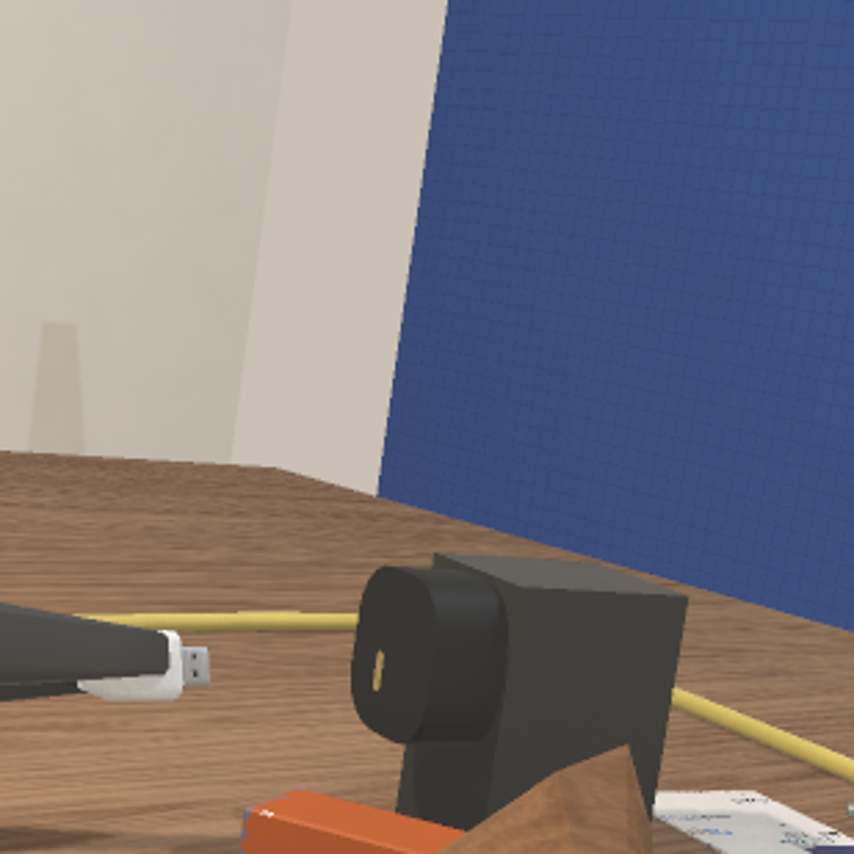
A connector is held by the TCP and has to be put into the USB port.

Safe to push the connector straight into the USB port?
No. Twist the connector 26° clockwise, as seen from its back end. Then slide it straight in.

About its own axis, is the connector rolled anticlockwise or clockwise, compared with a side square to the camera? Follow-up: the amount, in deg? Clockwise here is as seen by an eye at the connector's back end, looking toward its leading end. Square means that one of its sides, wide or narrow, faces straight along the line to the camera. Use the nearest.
Hard to tell from this view: somewhere between 4° clockwise and 28° anticlockwise. I'd look again from closer, or from another side.
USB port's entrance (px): [378, 670]
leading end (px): [207, 666]
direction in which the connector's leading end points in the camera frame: [0.80, 0.05, 0.60]
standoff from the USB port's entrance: 39.7 mm
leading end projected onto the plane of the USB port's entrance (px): [378, 670]
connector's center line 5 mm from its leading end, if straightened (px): [184, 666]
